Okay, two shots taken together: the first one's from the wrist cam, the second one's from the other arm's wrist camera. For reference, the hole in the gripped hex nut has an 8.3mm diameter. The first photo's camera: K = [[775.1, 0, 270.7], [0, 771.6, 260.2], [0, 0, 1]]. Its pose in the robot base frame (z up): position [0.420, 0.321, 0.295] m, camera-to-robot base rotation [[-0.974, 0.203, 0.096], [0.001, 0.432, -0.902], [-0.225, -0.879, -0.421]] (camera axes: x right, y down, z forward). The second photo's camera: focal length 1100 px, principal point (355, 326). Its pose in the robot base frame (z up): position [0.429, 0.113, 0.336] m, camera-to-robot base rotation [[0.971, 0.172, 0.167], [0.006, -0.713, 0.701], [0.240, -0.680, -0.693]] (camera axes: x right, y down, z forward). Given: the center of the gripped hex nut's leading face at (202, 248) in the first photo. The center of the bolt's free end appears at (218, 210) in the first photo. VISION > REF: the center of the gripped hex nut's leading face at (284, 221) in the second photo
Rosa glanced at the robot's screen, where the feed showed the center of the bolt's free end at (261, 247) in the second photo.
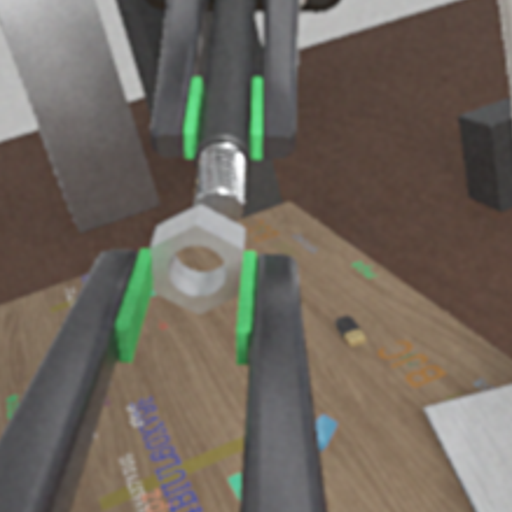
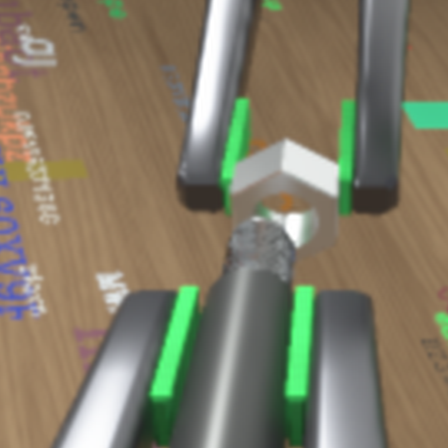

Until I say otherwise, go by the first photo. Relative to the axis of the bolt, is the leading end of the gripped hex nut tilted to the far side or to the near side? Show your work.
Leading end at (202, 248)
10 mm back along its center line: (195, 282)
If it were straight, that would be at (197, 293)
The difference has a component of 10.1 px to the near side
At about 5.29 px/mm, that's 10.1 / 5.29 = 1.9 mm
Its tail end leans asin(1.9 / 10) = 11° that way, so its leading end points to the far side
Final answer: Far side
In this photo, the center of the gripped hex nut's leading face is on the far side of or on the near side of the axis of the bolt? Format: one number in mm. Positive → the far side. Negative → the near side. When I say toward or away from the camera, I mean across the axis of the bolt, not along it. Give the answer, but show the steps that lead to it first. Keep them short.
The first photo: leading end at (202, 248), bolt at (218, 210)
The second photo: leading end at (284, 221), bolt at (261, 247)
Let g be the gap along the axis, d the offset away from the first photo's camera, and s the offset to the right in the first photo
s ≈ -2.0 mm
In the first photo it looks 5.9 mm out along the axis: 0.6 g + 0.8 d + 0.01 s = 5.9
In the second photo it looks 3.6 mm out along the axis: 0.45 g - 0.85 d - 0.26 s = 3.6
Solving: g = 8.6 mm, d = 0.9 mm
Final answer: 0.9
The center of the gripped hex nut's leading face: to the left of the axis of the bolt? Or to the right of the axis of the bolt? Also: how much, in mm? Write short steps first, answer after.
Leading end at (202, 248), bolt at (218, 210)
Gap along the axis ≈ 8.6 mm
Pushed straight on, it lands at (205, 213)
Its miss has a component of 12.7 px left
Scale that way ≈ 6.38 px/mm
Offset = 12.7 / 6.38 = 2.0 mm
Final answer: Left, 2.0 mm
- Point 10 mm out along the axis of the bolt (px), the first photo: (215, 250)
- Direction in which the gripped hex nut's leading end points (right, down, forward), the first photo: [0.01, -0.49, 0.87]
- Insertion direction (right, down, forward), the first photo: [0.00, -0.65, 0.76]
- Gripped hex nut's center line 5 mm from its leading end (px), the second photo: (286, 197)
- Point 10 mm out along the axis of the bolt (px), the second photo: (267, 211)
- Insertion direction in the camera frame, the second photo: [0.00, 0.51, -0.86]
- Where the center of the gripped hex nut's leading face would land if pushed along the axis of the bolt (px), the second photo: (280, 252)
